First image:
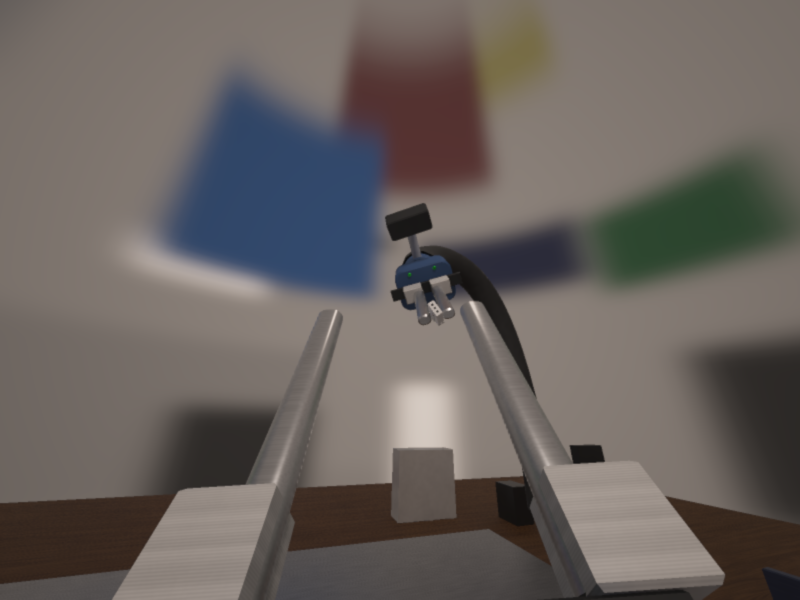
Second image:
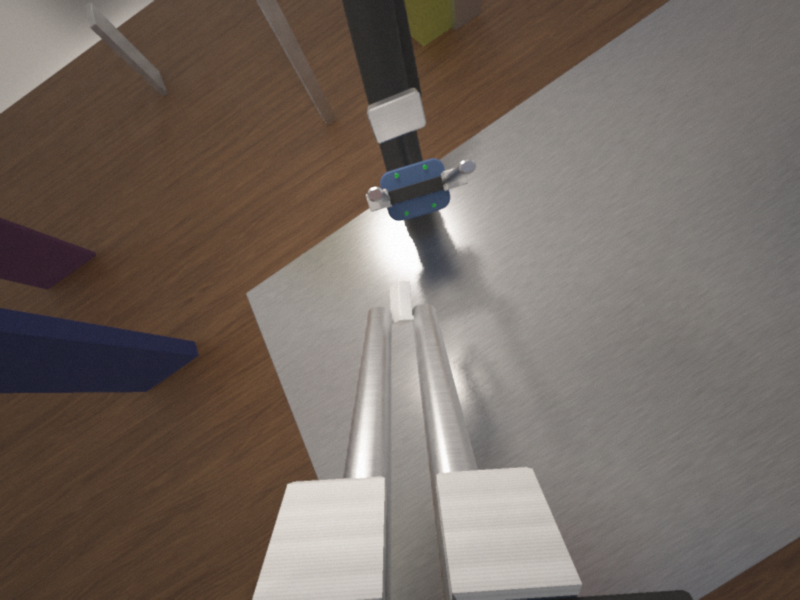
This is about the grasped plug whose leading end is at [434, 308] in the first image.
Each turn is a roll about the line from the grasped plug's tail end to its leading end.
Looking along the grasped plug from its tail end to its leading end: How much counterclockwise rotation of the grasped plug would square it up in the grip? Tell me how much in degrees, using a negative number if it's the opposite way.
19
